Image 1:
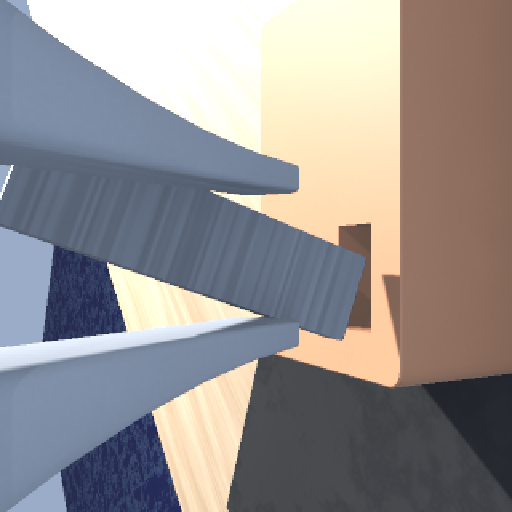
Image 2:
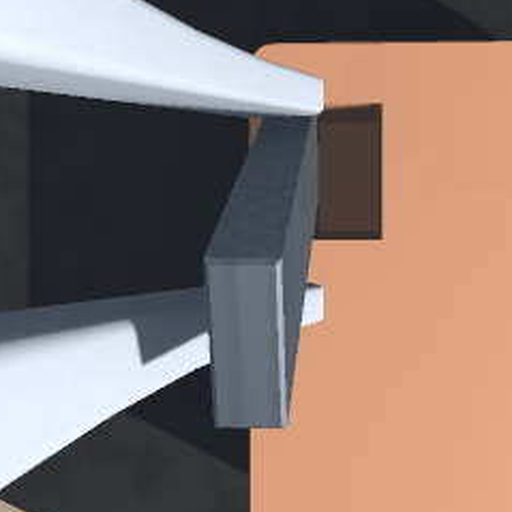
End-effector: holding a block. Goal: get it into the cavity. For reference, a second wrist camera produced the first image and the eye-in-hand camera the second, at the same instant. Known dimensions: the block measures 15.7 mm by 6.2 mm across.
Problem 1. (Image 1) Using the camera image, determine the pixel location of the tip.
(346, 298)
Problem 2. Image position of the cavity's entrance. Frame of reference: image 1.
(354, 277)
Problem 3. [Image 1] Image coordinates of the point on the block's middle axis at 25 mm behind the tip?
(227, 253)
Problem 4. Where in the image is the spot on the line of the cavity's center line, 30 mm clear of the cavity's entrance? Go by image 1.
(212, 280)
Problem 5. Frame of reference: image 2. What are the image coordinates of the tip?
(296, 145)
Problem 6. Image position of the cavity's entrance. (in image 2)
(344, 171)
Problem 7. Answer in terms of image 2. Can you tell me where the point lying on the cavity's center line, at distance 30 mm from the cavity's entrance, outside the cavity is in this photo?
(338, 163)
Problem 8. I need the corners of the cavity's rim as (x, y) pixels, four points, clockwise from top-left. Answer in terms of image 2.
(307, 103), (382, 103), (382, 239), (307, 239)
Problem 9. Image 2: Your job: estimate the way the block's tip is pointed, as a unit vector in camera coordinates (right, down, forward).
[0.05, -0.33, 0.94]
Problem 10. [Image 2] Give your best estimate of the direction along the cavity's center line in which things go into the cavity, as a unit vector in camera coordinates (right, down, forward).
[0.06, 0.00, 1.00]
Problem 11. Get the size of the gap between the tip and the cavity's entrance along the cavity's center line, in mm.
6
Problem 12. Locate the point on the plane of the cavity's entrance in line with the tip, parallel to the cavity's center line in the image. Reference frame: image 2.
(299, 148)
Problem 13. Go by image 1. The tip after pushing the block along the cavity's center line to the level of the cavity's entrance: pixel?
(374, 297)
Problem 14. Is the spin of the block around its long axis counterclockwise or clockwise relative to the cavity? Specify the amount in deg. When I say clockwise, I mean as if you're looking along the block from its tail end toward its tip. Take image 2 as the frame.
0°
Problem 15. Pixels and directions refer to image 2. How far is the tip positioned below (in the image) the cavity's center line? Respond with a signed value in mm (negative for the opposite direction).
-4
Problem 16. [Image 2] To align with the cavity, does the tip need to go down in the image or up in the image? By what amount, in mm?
4 mm down
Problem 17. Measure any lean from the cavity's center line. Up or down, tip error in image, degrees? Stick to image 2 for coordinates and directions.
Up 19°
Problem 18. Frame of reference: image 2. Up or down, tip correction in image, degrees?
Down 19°
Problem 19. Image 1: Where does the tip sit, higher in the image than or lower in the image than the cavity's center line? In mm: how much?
4 mm lower
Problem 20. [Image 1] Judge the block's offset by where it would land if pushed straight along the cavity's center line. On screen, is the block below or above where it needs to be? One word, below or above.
below
